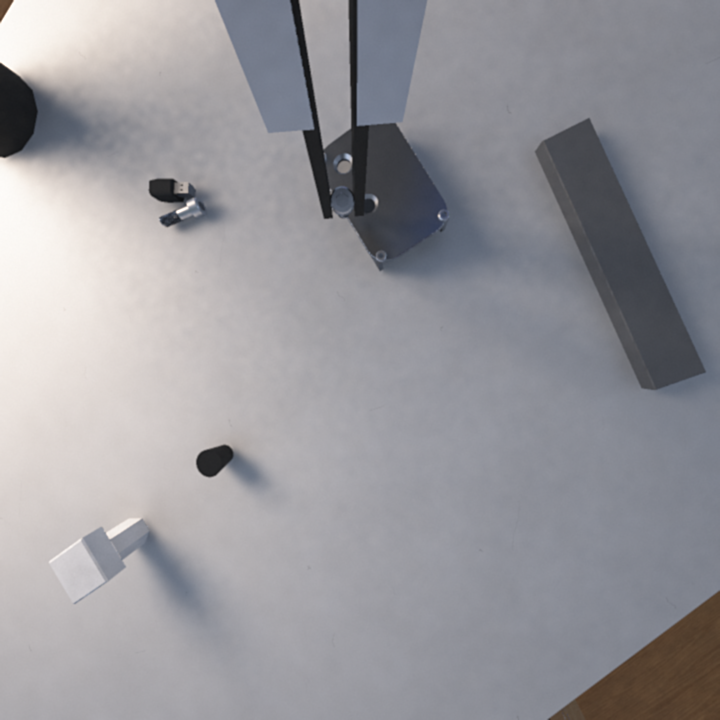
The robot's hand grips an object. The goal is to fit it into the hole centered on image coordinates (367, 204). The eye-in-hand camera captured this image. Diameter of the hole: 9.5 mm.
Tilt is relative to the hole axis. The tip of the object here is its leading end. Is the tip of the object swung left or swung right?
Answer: It's swung left.
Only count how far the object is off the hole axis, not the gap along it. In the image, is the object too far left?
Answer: Yes
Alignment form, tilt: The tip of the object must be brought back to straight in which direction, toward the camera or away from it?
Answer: The tip must be brought back 21.4° toward the camera.
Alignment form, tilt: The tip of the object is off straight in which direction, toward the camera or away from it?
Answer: The tip is off straight by 21.4° away from the camera.
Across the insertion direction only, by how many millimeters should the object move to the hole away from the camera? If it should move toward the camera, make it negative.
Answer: +2.7 mm
